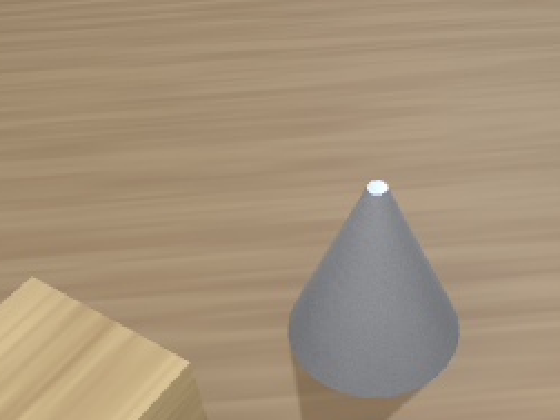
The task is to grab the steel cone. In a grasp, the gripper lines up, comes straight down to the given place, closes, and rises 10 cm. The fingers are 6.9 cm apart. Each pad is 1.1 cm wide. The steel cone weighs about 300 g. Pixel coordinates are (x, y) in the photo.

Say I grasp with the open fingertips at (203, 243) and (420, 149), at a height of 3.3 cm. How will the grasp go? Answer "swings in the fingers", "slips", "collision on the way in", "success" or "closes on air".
closes on air
